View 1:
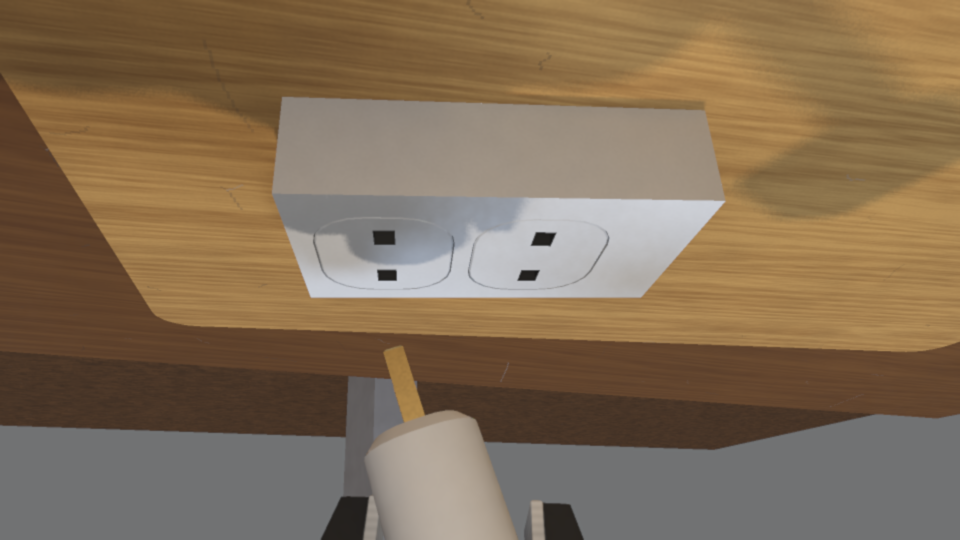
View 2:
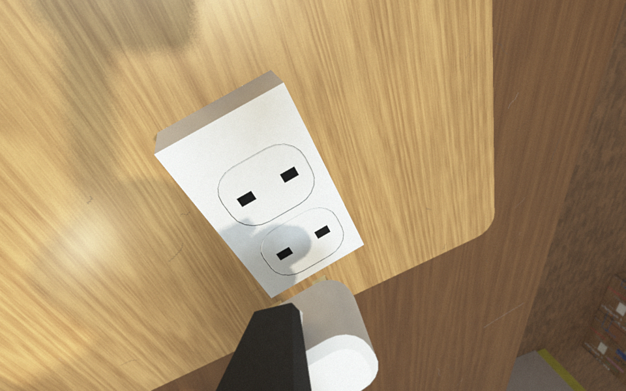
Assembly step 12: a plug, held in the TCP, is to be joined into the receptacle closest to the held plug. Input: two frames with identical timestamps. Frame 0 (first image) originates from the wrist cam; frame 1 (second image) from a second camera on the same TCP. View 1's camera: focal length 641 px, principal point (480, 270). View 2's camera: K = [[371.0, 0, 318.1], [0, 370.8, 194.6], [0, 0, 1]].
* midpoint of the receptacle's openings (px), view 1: (385, 257)
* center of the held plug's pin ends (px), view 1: (398, 370)
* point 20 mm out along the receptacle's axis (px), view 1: (384, 332)
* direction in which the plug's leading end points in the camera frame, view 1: [-0.33, -0.84, 0.44]
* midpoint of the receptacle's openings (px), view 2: (303, 242)
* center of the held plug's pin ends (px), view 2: (298, 294)
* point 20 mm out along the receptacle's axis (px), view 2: (315, 268)
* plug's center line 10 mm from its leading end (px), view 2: (299, 307)
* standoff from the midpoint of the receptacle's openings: 32.3 mm
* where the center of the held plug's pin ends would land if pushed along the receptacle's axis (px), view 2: (281, 248)
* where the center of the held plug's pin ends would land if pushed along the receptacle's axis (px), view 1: (399, 238)

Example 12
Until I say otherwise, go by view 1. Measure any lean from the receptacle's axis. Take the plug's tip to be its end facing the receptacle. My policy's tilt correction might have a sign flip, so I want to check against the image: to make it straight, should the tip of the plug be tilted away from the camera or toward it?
The tip should be tilted toward the camera.

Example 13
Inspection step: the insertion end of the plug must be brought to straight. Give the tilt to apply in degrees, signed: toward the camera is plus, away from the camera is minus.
6°

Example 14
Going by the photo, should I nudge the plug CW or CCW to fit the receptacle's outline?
Nudge it 3° CW.

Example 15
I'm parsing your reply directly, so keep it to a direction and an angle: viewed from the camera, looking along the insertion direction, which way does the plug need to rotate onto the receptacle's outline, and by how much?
clockwise 3°

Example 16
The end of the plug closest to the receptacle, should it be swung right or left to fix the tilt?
It should be swung right.

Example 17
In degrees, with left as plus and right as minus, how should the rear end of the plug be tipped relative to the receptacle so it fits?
+17°

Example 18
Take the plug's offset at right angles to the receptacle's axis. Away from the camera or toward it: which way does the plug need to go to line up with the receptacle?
away

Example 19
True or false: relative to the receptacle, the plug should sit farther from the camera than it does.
True
